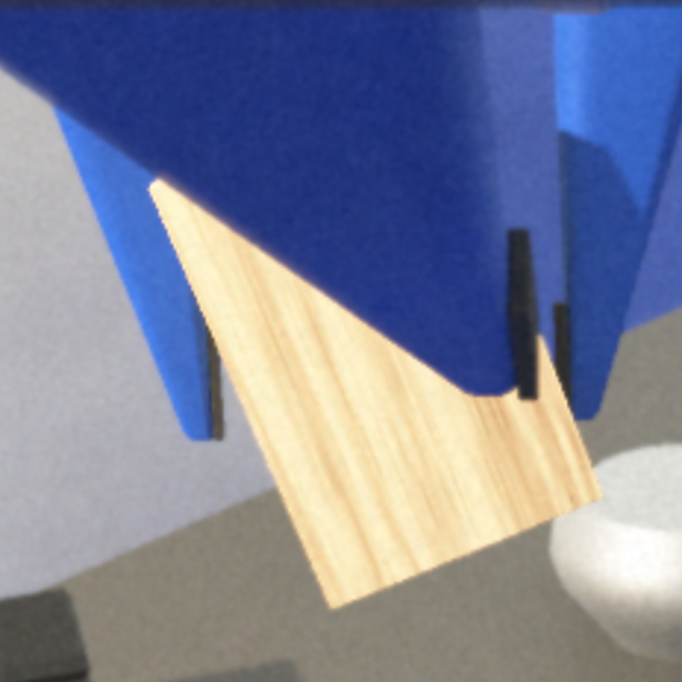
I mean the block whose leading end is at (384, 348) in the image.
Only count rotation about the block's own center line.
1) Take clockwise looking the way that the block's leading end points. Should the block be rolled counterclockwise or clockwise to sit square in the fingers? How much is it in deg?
Counterclockwise, 19°
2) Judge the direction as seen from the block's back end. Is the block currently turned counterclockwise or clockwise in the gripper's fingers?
Clockwise
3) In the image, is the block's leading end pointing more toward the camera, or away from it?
Toward
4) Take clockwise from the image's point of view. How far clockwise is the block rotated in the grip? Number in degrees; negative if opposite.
-19
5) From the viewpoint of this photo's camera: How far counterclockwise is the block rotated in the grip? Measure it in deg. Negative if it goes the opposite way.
+19
